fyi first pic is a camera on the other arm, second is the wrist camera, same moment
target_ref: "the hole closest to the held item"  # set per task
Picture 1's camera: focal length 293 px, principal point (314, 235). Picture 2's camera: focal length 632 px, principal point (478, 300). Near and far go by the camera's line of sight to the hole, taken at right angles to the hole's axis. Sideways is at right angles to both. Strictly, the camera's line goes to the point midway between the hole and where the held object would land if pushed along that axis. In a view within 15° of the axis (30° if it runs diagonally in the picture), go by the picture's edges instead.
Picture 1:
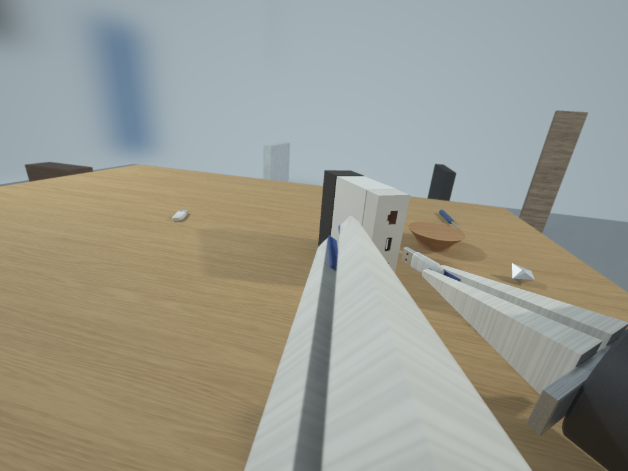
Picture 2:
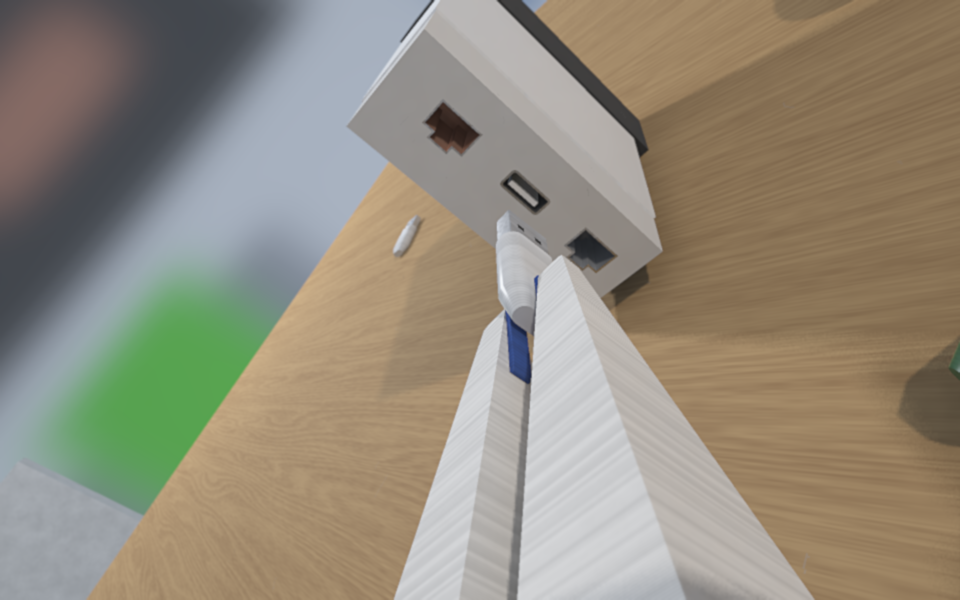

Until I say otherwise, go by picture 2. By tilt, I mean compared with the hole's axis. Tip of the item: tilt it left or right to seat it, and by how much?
Right by 5°
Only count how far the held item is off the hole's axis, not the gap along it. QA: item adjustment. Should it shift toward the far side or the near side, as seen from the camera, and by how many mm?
Far side, 1 mm
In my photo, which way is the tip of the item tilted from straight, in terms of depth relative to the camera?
Away from the camera
